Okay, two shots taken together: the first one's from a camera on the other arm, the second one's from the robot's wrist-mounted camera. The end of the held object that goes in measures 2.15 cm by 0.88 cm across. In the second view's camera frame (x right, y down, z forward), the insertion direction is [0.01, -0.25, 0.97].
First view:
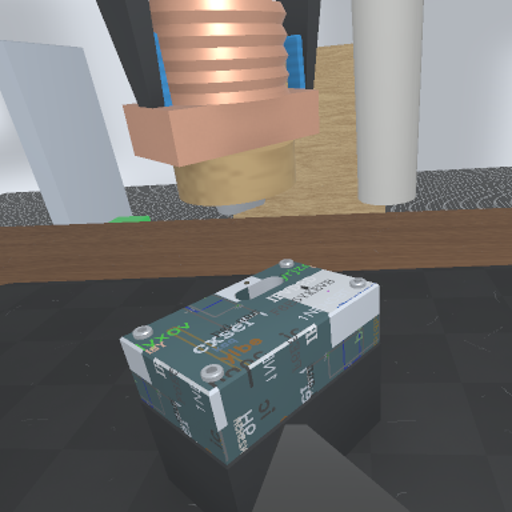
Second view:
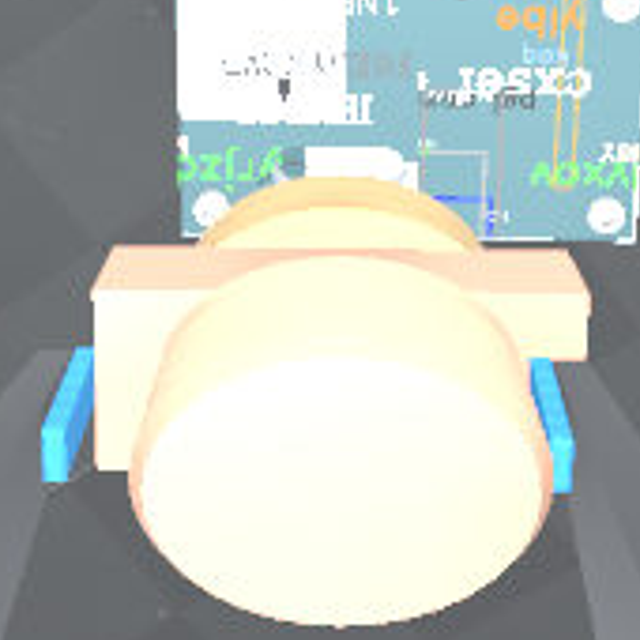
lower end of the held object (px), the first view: x=242, y=207
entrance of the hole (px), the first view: x=259, y=287
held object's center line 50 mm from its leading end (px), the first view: x=220, y=27
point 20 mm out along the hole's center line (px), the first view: x=251, y=235
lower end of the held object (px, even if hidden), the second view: x=338, y=270
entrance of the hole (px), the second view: x=339, y=173
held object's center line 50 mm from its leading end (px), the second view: x=341, y=464
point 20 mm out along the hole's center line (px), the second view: x=337, y=225
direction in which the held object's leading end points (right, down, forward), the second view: [-0.01, -0.16, 0.99]
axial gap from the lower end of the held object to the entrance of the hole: 30 mm
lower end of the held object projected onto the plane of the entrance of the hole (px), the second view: x=341, y=184
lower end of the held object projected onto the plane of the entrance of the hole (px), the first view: x=255, y=286

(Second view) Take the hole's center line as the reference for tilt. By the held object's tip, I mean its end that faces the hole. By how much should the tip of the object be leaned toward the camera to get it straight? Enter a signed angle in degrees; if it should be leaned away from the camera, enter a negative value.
5°

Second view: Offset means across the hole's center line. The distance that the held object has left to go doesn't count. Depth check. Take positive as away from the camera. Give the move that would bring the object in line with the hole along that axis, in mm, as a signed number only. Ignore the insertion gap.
-2

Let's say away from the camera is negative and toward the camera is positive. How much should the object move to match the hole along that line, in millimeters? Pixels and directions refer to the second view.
+2 mm

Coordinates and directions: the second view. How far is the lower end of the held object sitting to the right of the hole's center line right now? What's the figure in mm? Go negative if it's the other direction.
0

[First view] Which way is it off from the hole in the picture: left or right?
Left

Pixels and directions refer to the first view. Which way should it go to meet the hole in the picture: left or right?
Right

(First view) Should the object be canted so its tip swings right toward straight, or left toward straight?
Right

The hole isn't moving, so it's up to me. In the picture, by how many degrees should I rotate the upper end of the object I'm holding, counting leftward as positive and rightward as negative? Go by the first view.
2°
